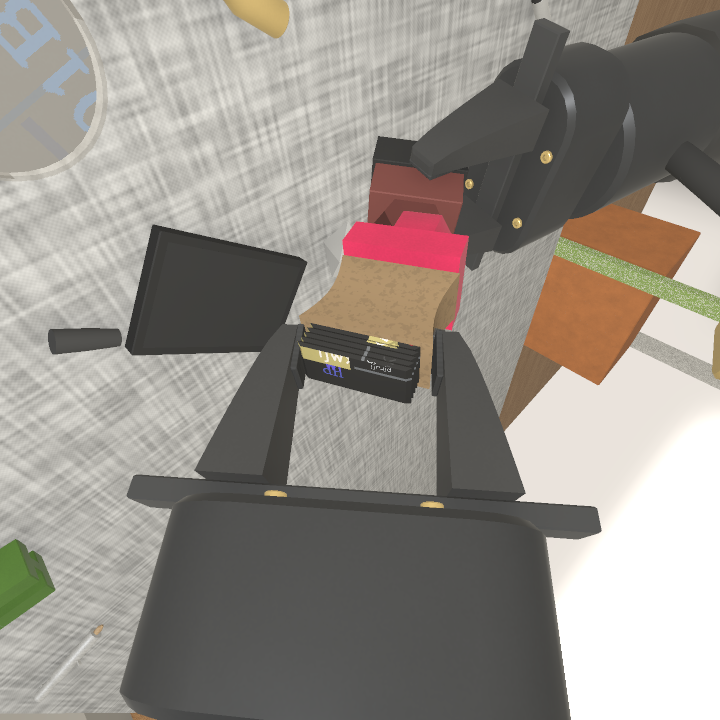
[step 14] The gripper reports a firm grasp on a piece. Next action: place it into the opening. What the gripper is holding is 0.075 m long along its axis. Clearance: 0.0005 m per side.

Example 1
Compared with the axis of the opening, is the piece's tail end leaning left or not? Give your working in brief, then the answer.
Tip at (422, 241)
50 mm back along its center line: (381, 320)
If it were straight, that would be at (411, 340)
The difference has a component of 32.1 px left
At about 2.98 px/mm, that's 32.1 / 2.98 = 10.8 mm
Its tail end leans asin(10.8 / 50) = 12° that way, so its tip points right
Answer: Yes
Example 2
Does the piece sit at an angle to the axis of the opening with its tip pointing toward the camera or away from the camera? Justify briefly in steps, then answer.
If it were straight, the piece would be seen about 41° from end-on
It's seen about 34° from end-on
Its tail end leans 41 - 34 = 7° toward the camera, so its tip points away from the camera
Answer: Away
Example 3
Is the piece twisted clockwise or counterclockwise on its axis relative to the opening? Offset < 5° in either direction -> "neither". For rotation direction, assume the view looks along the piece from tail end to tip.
Counterclockwise
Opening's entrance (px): (409, 230)
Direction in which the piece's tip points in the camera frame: [0.37, -0.70, 0.61]
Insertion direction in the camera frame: [0.16, -0.83, 0.54]
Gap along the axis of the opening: 5.6 mm
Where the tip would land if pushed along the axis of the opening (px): (423, 232)
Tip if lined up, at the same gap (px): (408, 239)
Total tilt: 15°
